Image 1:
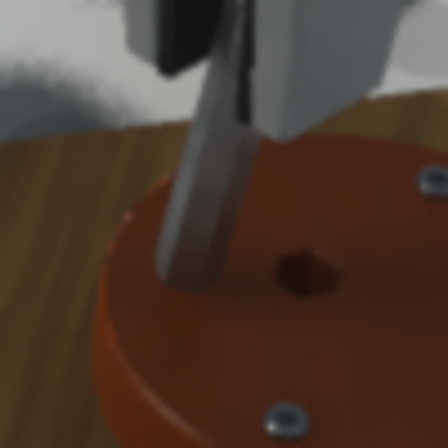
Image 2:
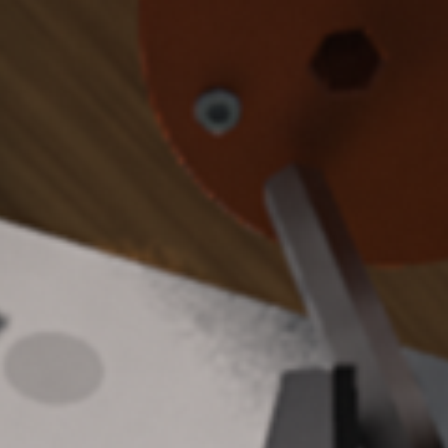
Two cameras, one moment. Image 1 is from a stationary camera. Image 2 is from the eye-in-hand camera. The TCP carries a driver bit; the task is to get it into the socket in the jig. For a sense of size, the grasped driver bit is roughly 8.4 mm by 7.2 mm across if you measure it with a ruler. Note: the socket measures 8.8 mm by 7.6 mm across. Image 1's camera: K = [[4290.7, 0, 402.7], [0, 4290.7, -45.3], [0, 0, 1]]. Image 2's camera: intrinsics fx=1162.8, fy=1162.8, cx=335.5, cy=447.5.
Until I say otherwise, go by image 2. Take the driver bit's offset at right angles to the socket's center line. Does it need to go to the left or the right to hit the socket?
right
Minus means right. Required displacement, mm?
-8.8 mm
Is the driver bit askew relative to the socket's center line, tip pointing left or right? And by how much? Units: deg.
Left, 10°
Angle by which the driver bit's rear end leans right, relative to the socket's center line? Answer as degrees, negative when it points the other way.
10
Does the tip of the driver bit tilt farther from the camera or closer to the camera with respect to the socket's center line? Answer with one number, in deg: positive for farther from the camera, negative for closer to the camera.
-6
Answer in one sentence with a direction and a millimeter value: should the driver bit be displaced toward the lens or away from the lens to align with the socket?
It should be displaced 13.4 mm toward the lens.
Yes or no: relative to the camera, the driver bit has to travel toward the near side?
Yes
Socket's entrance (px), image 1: x=305, y=271
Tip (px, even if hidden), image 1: x=186, y=270
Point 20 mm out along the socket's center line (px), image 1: x=325, y=150
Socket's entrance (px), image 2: x=346, y=64
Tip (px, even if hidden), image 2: x=293, y=186
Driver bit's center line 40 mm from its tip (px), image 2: x=391, y=422
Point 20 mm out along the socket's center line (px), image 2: x=366, y=157
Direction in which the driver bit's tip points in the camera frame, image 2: [-0.28, -0.75, 0.60]
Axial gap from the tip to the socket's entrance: 3.2 mm
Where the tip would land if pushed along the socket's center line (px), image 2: x=291, y=172
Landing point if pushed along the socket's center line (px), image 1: x=183, y=289
